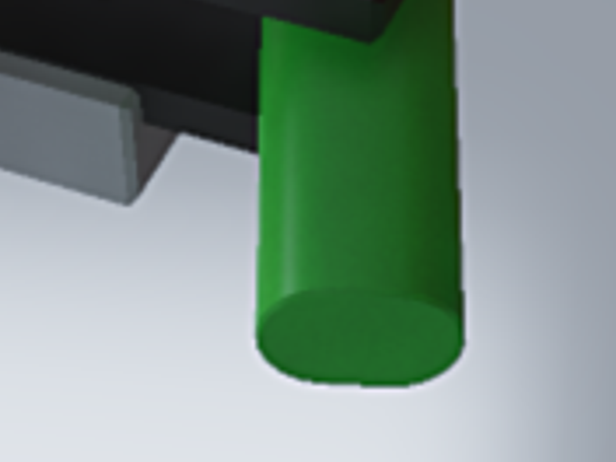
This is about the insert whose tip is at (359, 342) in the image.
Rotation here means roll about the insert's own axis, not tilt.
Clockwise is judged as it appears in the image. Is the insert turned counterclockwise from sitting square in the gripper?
no

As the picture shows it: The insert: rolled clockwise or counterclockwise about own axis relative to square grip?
clockwise
